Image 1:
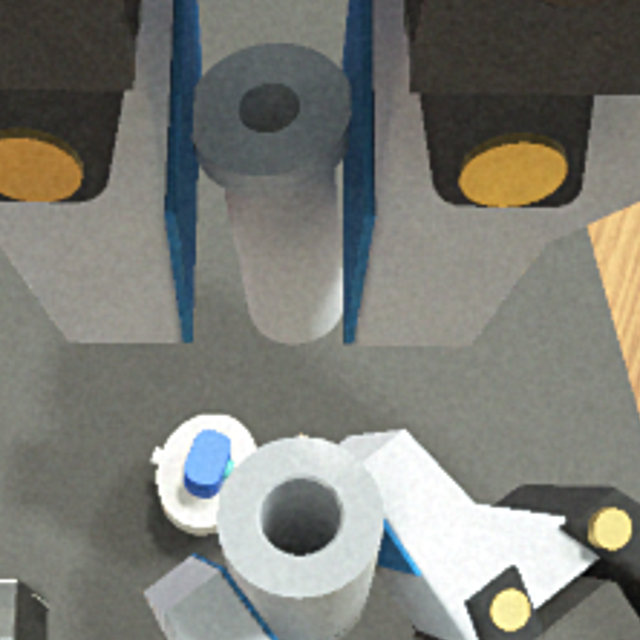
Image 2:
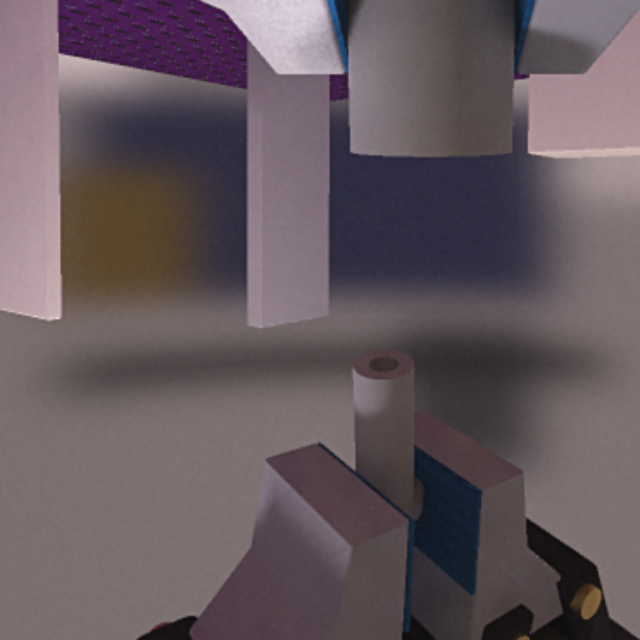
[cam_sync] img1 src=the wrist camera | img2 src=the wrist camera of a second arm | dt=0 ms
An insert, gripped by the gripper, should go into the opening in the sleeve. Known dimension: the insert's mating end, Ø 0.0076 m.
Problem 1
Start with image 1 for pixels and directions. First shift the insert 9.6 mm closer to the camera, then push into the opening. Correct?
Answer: No. Swing the insert's tail end 4° right and 6° closer to the camera, pivoting on its tip. Then make that move, and push it straight in.
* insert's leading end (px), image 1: (296, 302)
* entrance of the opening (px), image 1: (299, 515)
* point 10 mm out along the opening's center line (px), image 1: (298, 484)
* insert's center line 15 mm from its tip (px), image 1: (278, 173)
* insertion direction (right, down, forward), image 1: [0.05, 0.23, 0.97]
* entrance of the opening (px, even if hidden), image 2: (431, 151)
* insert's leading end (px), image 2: (383, 363)
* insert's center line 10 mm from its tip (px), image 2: (384, 433)
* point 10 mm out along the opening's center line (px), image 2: (431, 244)
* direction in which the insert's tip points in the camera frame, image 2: [0.01, -0.95, -0.30]
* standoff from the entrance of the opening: 26.7 mm
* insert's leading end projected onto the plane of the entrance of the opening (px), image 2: (380, 147)
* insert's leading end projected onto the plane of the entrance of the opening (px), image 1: (299, 427)
